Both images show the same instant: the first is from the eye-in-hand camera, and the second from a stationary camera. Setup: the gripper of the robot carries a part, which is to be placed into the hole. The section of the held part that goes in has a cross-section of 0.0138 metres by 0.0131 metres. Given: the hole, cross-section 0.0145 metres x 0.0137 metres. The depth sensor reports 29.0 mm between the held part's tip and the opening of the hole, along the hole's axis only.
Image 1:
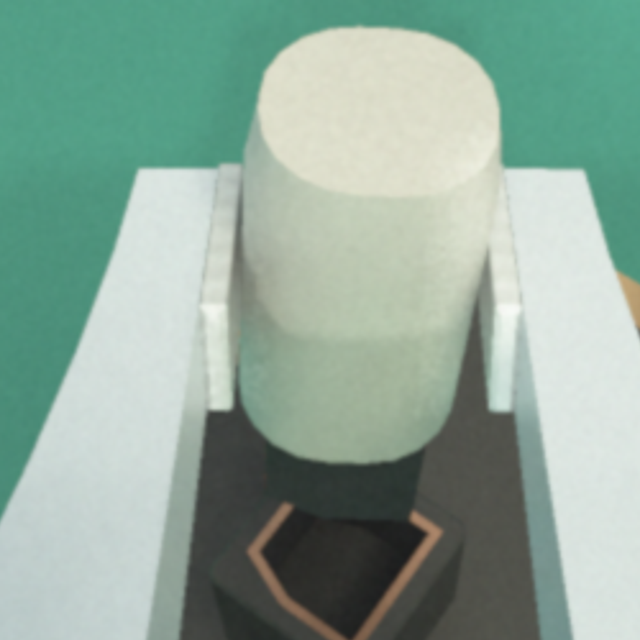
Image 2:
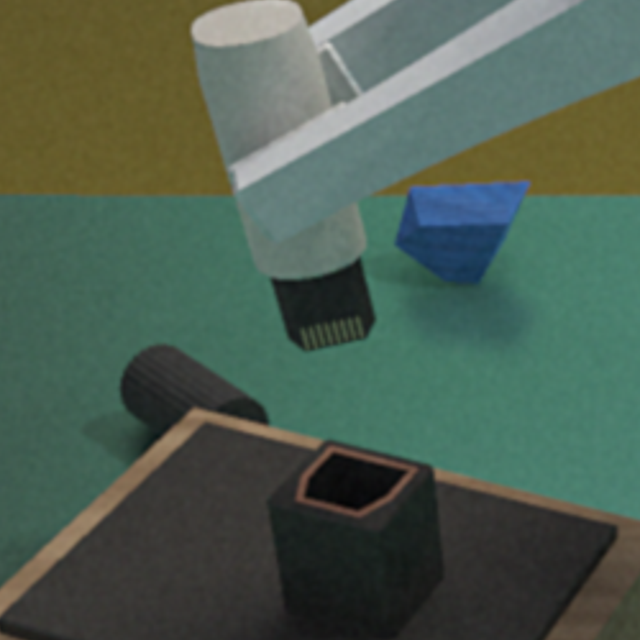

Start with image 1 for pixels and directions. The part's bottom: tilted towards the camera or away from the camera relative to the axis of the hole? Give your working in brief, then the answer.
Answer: If it were straight, the part would be seen about 22° from end-on
It's seen about 29° from end-on
Its upper end leans 29 - 22 = 7° away from the camera, so its bottom points towards the camera
=> towards
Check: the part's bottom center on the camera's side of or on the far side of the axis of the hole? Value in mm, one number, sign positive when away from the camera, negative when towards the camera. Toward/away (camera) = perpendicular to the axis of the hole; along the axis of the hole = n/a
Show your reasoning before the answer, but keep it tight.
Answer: Image 1: bottom at [337, 450], hole at [338, 550]
Image 2: bottom at [332, 326], hole at [351, 482]
Let g be the gap along the axis, d the offset away from image 1's camera, and s the offset to the right in image 1
s ≈ 0.2 mm
In image 1 it looks 8.9 mm out along the axis: 0.31 g + 0.95 d = 8.9
In image 2 it looks 24.0 mm out along the axis: 0.82 g - 0.05 d + 0.57 s = 24.0
Solving: g = 29.1 mm, d = -0.1 mm
=> -0.1
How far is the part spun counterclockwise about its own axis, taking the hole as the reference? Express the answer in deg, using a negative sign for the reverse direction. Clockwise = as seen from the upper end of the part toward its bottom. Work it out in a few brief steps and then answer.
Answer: Across its bottom, its midline runs from [265, 448] to [408, 453]
Matched to the hole, that would run from [280, 412] to [396, 489]
So it's rolled about 35° counterclockwise
=> +35
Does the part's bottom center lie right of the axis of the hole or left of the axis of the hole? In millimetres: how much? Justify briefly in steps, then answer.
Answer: Bottom at [337, 450], hole at [338, 550]
Gap along the axis ≈ 29.0 mm
Pushed straight in, it lands at [340, 552]
Its miss has a component of 1.9 px right
Scale that way ≈ 9.35 px/mm
Offset = 1.9 / 9.35 = 0.2 mm
=> right, 0.2 mm
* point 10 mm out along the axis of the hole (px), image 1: [337, 518]
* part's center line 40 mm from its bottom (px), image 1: [371, 176]
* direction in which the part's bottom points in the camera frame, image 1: [-0.06, 0.62, 0.78]
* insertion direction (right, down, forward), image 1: [0.01, 0.52, 0.85]
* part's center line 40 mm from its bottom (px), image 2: [261, 74]
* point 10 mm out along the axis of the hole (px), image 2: [344, 431]
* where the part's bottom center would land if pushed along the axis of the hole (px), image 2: [352, 481]
